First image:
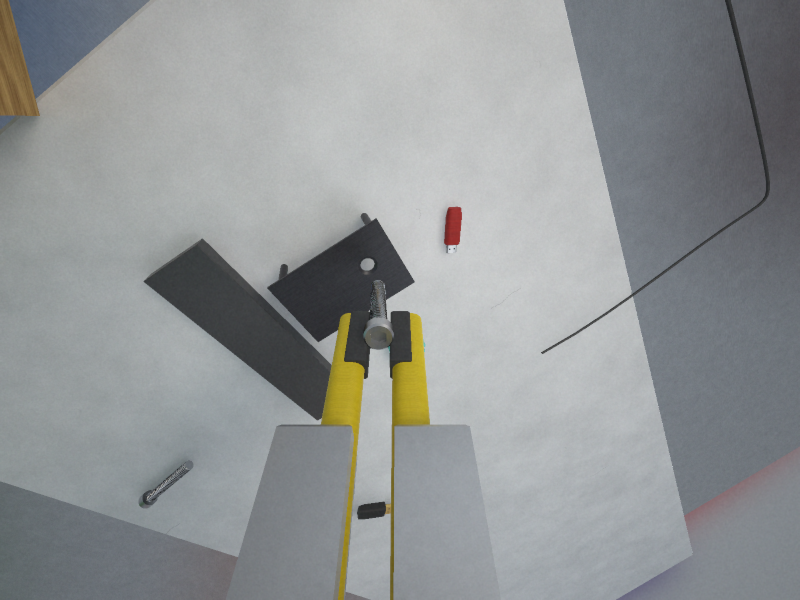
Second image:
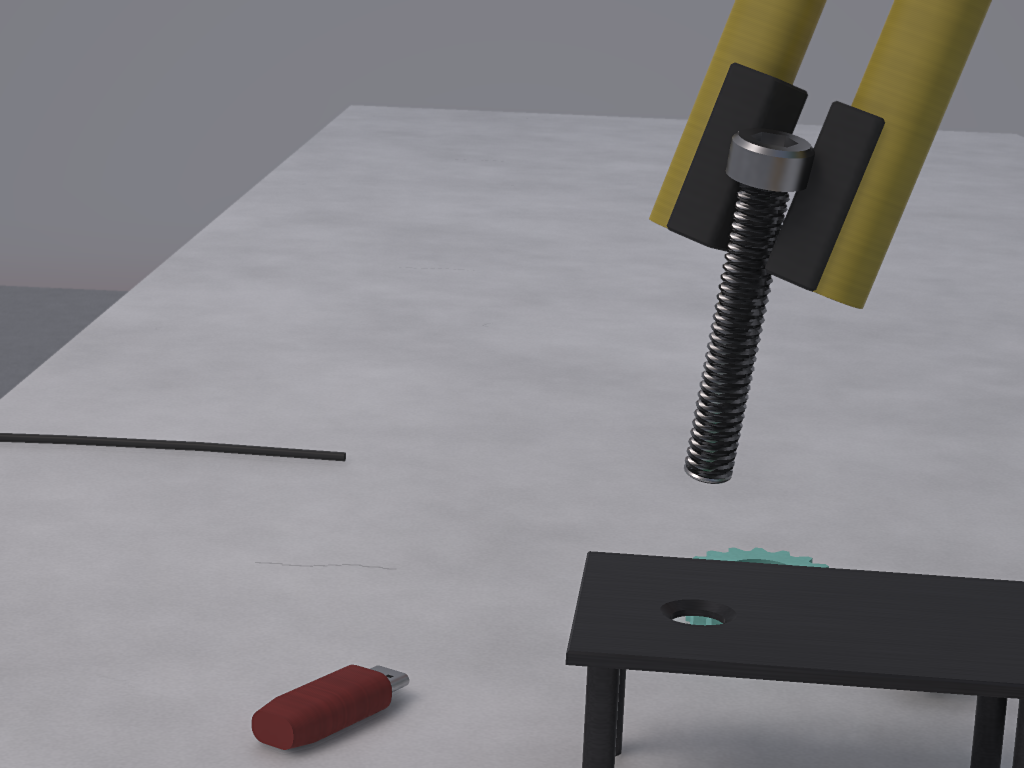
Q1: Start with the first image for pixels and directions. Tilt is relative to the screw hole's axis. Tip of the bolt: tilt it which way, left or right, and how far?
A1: 8° to the left

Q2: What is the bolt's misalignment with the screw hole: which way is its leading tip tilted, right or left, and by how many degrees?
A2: Right, 8 degrees

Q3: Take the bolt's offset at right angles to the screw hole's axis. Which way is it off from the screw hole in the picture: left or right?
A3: Right

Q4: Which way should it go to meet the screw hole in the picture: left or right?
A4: Left

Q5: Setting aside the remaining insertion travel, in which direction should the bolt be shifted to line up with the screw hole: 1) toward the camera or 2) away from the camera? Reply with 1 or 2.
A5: 1

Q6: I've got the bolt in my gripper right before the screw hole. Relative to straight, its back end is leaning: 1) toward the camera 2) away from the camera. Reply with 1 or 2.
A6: 1
